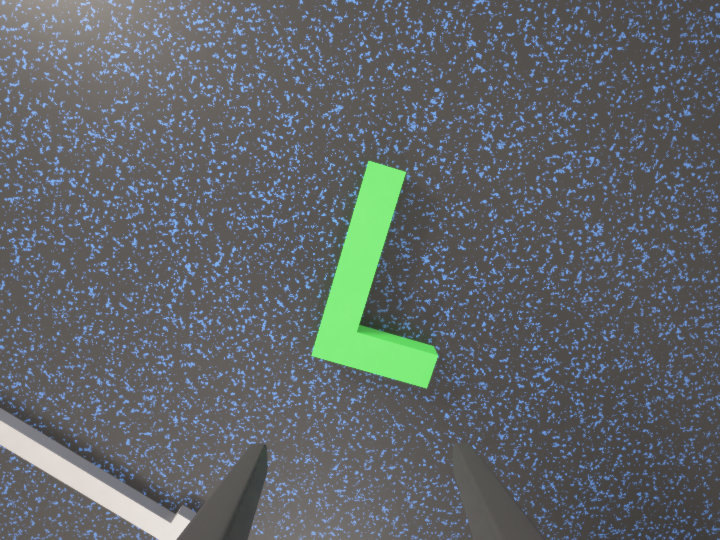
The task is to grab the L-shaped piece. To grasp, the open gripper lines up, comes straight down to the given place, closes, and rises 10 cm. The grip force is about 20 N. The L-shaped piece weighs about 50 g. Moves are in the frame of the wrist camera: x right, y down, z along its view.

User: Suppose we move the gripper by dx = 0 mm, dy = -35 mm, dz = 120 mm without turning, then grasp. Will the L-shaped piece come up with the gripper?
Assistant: Yes

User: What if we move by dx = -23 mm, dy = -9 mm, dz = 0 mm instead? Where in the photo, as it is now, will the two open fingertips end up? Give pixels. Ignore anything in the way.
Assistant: [199, 429] and [385, 428]

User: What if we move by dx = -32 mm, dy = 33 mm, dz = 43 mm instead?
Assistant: [212, 493] and [358, 493]

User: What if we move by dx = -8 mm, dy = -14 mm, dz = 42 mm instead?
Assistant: [267, 383] and [414, 383]

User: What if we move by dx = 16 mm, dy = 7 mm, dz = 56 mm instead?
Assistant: [326, 423] and [463, 423]
